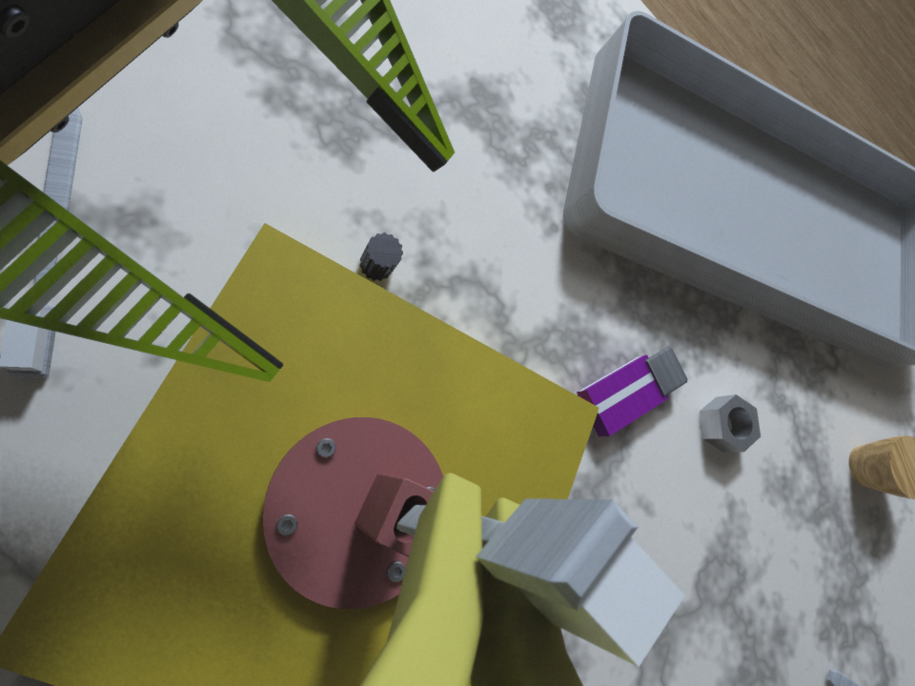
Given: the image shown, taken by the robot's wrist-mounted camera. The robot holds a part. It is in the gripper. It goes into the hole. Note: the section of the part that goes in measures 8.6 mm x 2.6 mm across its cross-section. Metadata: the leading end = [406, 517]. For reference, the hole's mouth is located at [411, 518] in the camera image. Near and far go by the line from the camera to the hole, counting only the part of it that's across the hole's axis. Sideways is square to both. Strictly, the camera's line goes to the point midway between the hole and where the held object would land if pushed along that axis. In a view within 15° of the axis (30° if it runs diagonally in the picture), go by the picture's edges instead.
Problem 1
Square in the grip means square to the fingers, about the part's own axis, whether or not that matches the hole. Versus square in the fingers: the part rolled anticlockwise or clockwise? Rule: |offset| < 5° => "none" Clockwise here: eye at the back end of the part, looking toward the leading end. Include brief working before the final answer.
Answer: Across its leading end, its midline runs from [400, 524] to [413, 510]
Square in the fingers, that would run from [402, 526] to [410, 508]
So it's rolled about 22° clockwise
So: Clockwise
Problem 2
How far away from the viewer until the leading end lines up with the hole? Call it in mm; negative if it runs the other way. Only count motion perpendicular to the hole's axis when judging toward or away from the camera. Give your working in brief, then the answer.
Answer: Leading end at [406, 517], hole at [411, 518]
Gap along the axis ≈ 4.7 mm
Pushed straight in, it lands at [402, 515]
Its miss has a component of 9.1 px toward the viewer
Scale that way ≈ 3.29 px/mm
Offset = 9.1 / 3.29 = 2.8 mm
So: 2.8
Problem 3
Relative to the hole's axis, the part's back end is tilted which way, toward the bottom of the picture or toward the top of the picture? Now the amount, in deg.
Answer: 3° up
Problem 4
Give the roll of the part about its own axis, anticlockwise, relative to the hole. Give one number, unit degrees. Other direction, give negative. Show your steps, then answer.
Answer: Across its leading end, its midline runs from [400, 524] to [413, 510]
Matched to the hole, that would run from [402, 526] to [410, 508]
So it's rolled about 22° clockwise
So: -22
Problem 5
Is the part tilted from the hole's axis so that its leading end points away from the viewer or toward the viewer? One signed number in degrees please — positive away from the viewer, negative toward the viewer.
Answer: 5
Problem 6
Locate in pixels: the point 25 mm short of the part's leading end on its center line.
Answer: [425, 521]
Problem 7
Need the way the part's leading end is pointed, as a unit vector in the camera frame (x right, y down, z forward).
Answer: [-0.27, 0.27, 0.92]
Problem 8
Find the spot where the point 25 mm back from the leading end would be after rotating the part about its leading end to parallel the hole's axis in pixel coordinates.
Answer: [431, 529]
